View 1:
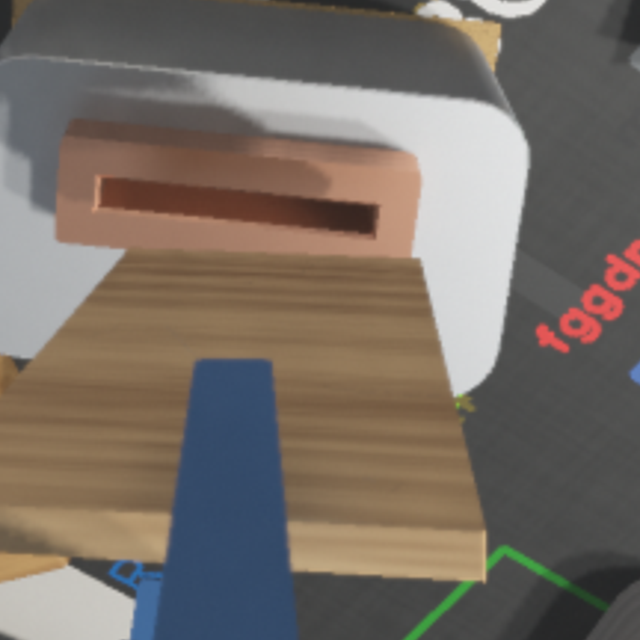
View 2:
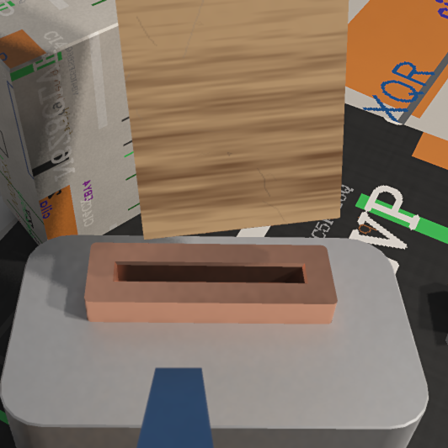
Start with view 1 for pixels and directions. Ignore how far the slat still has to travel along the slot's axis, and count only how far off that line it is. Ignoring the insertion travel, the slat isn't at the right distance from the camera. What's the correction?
Bring it closer to the camera.

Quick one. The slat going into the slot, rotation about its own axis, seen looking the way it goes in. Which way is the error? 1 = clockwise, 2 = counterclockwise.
2

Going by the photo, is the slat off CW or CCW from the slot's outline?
It's off 6° CCW.

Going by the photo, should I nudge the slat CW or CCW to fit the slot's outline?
Nudge it 6° CW.

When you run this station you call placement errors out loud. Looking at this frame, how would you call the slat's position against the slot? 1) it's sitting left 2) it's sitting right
2

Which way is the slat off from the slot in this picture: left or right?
right

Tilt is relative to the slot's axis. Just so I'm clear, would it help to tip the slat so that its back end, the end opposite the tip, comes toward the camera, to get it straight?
No

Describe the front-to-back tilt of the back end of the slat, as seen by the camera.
Leaning toward the camera

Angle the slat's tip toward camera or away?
toward

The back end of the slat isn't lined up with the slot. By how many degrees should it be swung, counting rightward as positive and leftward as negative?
+4°

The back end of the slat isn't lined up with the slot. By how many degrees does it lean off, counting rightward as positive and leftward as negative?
-4°
